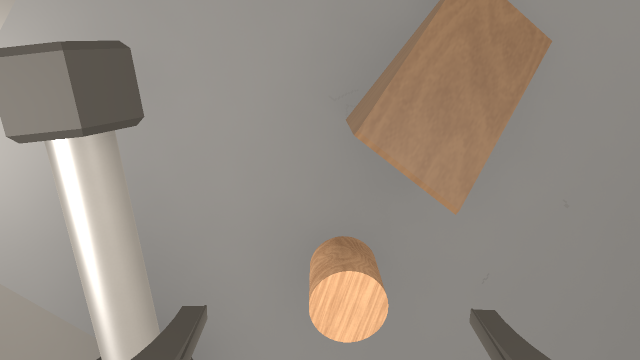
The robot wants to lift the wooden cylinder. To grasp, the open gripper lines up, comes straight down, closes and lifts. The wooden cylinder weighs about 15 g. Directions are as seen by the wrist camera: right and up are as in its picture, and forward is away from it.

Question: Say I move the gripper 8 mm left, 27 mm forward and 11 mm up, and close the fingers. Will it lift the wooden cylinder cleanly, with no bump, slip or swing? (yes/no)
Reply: no

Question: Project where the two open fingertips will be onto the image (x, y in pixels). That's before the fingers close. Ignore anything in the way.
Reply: (204, 262) and (426, 266)

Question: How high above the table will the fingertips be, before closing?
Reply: 31 mm
